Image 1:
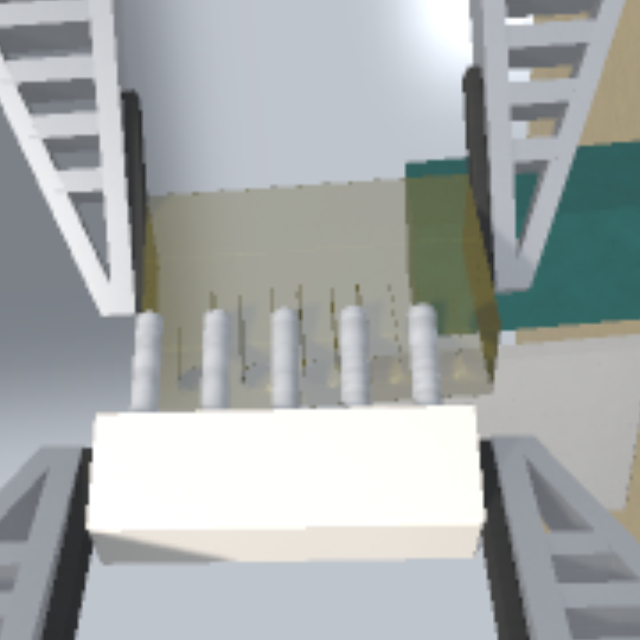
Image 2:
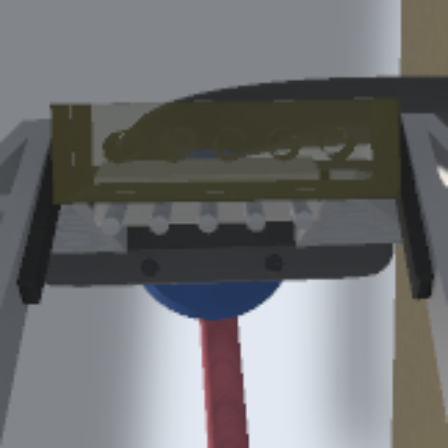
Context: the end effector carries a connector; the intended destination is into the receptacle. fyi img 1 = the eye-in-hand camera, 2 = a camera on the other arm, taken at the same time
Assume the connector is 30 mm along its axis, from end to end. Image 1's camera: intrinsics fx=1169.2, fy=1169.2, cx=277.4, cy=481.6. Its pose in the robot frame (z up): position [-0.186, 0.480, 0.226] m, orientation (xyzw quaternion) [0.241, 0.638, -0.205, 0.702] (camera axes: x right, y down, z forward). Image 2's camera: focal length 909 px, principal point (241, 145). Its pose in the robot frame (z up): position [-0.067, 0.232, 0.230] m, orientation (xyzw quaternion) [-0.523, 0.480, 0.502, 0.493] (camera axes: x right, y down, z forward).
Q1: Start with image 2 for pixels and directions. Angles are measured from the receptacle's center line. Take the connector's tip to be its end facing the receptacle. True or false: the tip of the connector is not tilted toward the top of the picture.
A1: True
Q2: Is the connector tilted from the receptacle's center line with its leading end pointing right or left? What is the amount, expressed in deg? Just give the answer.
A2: 3° right
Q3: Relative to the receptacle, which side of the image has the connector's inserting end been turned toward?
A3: Right
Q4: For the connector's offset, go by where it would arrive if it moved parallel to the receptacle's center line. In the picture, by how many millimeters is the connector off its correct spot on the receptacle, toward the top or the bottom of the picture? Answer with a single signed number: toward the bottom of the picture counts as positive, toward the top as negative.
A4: +13.8 mm
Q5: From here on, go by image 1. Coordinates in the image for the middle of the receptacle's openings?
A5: (322, 375)
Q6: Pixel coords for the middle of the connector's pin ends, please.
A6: (285, 315)
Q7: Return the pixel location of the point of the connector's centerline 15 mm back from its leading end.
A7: (285, 425)
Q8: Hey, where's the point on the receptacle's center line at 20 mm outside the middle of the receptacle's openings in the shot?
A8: (332, 500)
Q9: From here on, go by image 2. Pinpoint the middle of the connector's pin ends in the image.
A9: (207, 223)
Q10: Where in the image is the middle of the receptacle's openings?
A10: (231, 141)
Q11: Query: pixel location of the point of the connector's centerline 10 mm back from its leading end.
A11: (207, 207)
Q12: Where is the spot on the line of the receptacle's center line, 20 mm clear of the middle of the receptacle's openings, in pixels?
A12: (234, 136)
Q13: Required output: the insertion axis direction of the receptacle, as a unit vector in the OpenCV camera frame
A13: [-0.02, 0.05, -1.00]
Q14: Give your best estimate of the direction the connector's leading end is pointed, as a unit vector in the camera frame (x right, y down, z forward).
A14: [0.04, 0.20, -0.98]
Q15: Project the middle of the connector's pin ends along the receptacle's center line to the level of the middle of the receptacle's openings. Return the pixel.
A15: (206, 226)
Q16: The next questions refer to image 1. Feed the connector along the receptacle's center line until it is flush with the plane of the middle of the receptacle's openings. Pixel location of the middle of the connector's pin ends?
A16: (284, 299)
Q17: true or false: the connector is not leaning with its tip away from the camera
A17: true
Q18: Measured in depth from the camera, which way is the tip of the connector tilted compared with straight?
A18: Toward the camera
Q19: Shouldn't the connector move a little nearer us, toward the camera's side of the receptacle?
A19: No
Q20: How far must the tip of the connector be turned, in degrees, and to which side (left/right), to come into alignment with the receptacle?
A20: 3 degrees, left
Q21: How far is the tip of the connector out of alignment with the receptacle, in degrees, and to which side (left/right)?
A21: 3 degrees, right
